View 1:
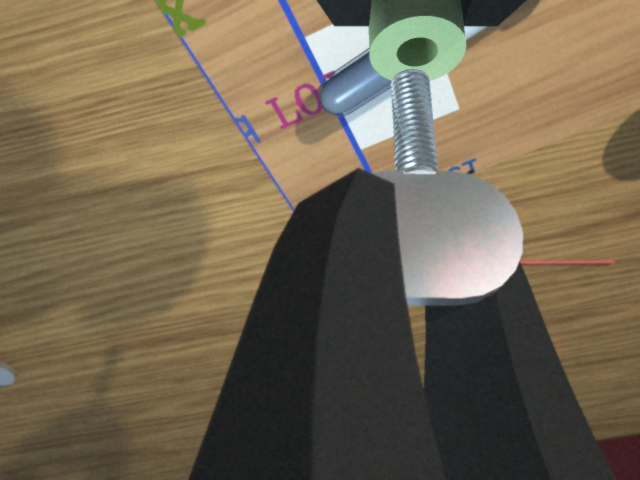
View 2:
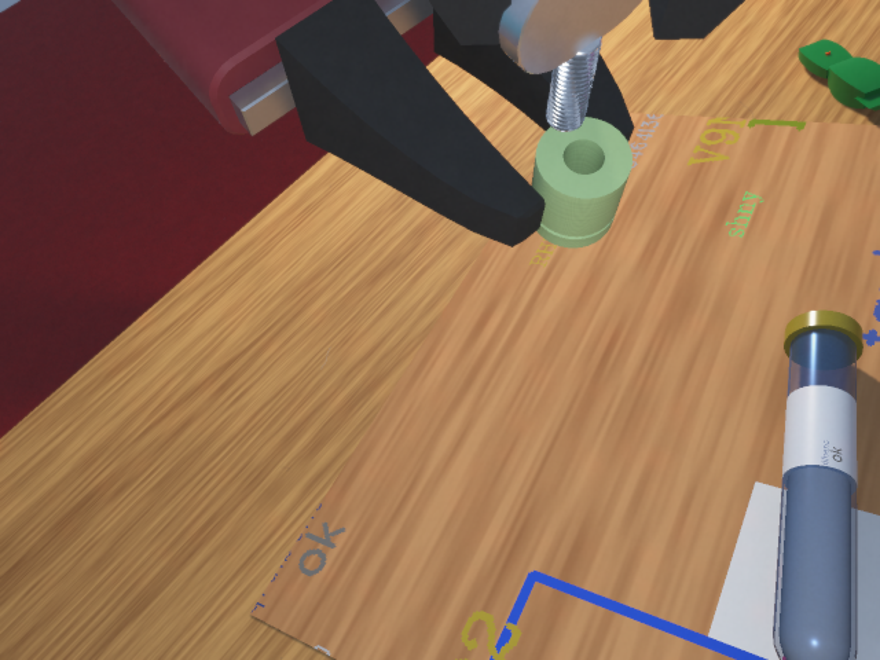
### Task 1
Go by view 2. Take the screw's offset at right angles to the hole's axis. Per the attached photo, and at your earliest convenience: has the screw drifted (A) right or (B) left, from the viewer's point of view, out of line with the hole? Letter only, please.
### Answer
B
